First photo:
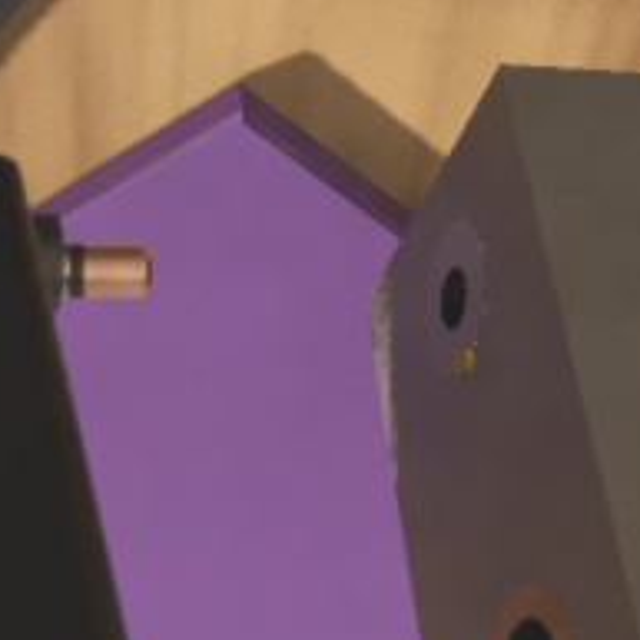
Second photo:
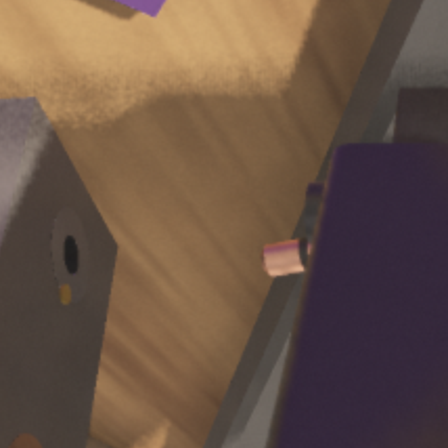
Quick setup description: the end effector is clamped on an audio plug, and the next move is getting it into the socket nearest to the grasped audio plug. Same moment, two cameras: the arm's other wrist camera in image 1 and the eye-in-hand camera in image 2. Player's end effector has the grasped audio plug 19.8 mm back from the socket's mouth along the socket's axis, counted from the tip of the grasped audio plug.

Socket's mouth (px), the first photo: (454, 298)
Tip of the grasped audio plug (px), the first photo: (151, 270)
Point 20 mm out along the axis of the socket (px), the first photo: (140, 276)
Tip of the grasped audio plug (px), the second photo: (265, 261)
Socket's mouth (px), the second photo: (70, 255)
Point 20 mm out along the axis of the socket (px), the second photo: (263, 241)
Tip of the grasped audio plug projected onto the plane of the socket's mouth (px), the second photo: (76, 274)
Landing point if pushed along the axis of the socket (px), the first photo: (469, 293)
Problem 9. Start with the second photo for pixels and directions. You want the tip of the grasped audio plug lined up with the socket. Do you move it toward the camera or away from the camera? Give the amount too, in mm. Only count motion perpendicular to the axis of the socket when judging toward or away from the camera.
1.0 mm toward
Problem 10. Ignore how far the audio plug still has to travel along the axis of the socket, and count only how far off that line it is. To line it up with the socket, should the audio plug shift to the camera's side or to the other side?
the camera's side
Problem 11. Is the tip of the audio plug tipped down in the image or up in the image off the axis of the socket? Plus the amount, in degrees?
6° down
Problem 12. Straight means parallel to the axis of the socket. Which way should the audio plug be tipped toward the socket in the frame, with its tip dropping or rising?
rising
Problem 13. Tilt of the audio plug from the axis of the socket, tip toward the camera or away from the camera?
Away
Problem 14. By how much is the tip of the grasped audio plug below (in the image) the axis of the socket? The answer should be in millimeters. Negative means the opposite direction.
2.1
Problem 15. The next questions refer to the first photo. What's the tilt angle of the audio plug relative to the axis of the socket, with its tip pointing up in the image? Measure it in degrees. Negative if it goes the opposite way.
4
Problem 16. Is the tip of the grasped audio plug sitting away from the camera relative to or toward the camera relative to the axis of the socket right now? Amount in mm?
2.3 mm toward
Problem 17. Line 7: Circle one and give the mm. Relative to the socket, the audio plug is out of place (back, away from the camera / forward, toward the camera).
Forward, toward the camera, 2.3 mm
